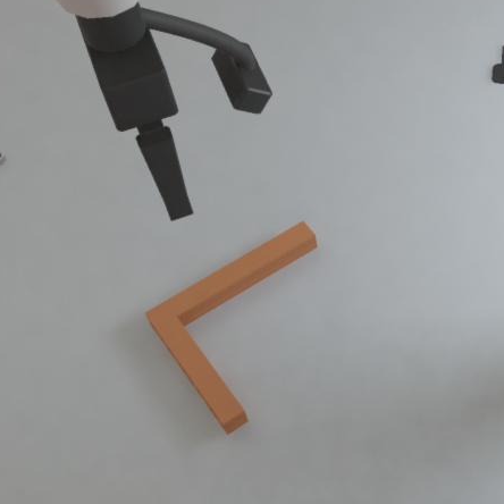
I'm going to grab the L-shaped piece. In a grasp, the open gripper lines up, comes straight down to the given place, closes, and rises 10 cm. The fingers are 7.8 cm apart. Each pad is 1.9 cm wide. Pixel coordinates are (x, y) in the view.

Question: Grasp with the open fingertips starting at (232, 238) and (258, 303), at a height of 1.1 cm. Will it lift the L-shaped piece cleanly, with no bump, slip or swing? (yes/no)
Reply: yes
